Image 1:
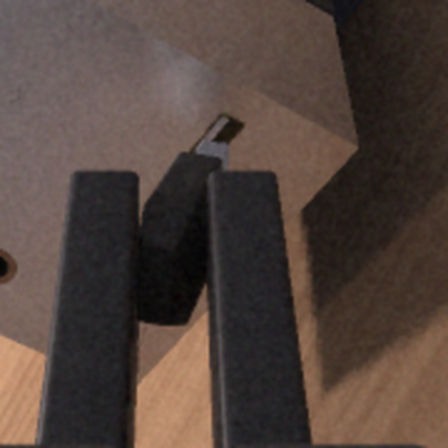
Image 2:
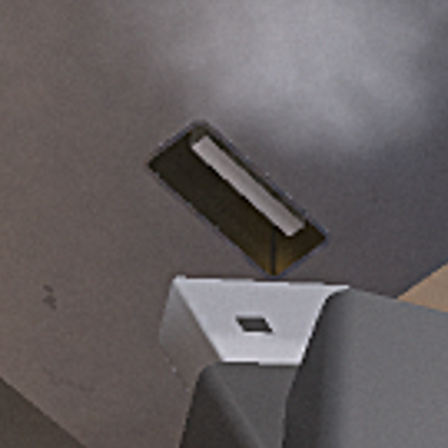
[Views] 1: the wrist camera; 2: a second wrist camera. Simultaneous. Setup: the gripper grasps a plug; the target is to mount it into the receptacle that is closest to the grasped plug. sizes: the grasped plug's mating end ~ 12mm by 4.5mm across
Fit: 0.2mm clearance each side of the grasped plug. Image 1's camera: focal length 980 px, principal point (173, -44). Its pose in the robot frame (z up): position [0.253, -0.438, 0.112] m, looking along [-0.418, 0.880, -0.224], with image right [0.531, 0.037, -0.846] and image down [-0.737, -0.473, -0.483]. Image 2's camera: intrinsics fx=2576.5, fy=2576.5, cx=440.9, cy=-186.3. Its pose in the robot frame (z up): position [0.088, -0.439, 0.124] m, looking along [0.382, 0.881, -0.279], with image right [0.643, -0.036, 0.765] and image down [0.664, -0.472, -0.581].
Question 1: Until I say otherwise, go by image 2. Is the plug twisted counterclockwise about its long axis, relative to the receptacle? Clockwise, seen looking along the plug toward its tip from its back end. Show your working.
Across its tip, its midline runs from (163, 308) to (341, 315)
Matched to the receptacle, that would run from (189, 262) to (315, 360)
So it's rolled about 32° counterclockwise
Answer: yes

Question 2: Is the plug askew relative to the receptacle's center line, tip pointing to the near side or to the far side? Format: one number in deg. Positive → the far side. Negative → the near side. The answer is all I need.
8

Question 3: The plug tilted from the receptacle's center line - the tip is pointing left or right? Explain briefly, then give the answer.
Tip at (254, 312)
10 mm back along its center line: (310, 397)
If it were straight, that would be at (249, 422)
The difference has a component of 59.5 px right
At about 17.13 px/mm, that's 59.5 / 17.13 = 3.5 mm
Its back end leans asin(3.5 / 10) = 20° that way, so its tip points left
Answer: left
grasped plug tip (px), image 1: (214, 176)
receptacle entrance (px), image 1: (214, 141)
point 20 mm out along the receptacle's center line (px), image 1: (214, 222)
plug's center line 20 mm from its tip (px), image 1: (186, 228)
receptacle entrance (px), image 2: (237, 201)
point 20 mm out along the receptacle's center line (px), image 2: (226, 408)
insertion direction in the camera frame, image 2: [-0.04, -0.47, 0.88]
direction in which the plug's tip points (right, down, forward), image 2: [-0.39, -0.33, 0.86]
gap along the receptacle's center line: 10.7 mm
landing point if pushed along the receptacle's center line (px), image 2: (258, 206)
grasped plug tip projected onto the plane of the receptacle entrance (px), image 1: (214, 135)
